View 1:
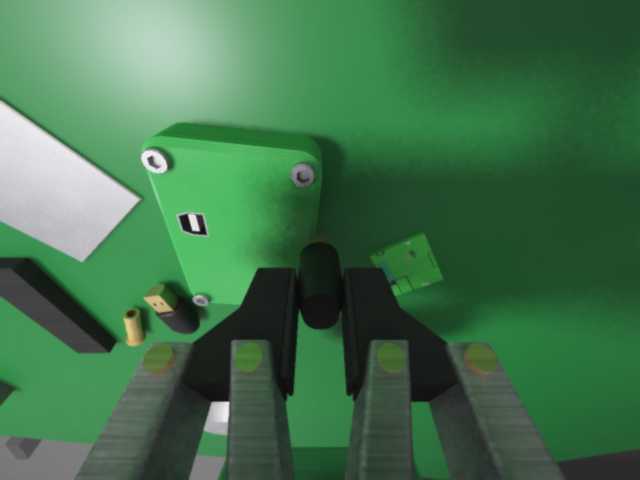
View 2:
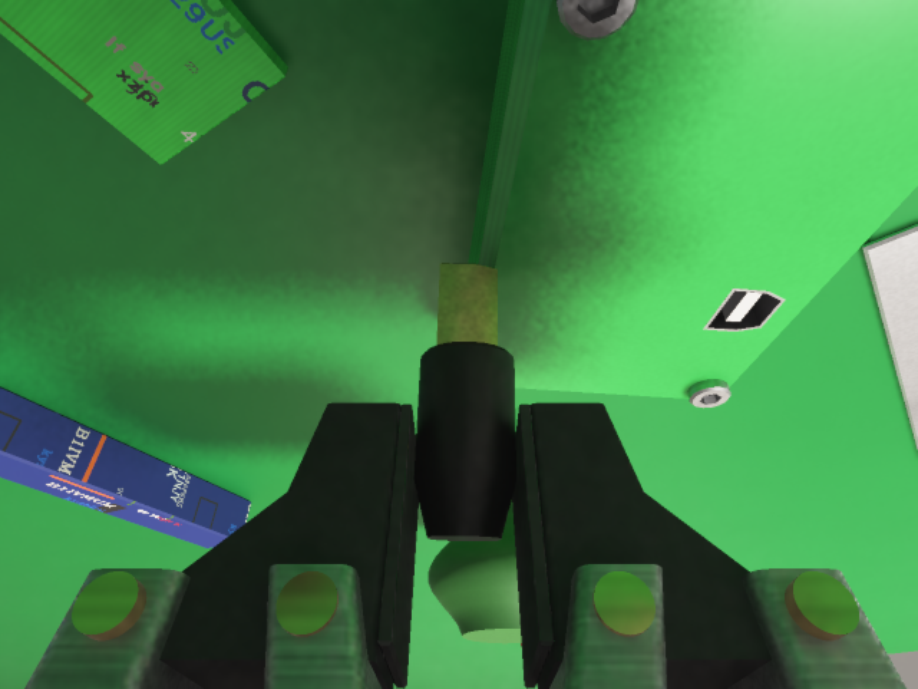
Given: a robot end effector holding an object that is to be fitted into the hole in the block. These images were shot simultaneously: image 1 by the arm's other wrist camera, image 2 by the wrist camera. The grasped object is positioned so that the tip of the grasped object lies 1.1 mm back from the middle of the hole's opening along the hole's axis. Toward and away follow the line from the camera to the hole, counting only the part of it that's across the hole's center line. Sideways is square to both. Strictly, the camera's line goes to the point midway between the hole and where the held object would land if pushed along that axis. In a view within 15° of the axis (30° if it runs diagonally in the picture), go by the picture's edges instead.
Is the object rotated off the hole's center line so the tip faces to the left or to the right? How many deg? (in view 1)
Right, 5°
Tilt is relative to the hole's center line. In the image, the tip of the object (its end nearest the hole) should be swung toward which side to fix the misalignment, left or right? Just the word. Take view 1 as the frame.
left
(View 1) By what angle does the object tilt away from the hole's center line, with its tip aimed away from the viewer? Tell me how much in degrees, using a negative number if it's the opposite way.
13
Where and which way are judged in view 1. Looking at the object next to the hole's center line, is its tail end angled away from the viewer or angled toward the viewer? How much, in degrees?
Toward, 13°
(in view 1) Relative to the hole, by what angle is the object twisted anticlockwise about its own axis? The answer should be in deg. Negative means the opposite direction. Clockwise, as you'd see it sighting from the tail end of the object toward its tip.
6
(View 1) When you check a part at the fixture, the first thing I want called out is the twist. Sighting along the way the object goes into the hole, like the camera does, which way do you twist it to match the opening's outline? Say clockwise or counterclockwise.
clockwise
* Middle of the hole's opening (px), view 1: (192, 224)
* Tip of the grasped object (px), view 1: (318, 244)
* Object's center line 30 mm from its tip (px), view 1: (320, 304)
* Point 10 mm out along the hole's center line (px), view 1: (179, 244)
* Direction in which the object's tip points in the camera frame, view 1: [-0.02, -0.43, 0.90]
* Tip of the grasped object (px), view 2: (468, 278)
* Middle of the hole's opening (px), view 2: (745, 311)
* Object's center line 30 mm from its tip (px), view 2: (464, 514)
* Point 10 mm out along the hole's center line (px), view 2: (767, 368)
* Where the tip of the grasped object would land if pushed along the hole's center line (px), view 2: (468, 272)
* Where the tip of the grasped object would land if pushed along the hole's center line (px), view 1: (318, 242)
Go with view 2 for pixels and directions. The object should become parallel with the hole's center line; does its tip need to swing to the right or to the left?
Left
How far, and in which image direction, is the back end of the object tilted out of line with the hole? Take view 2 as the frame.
5° to the left
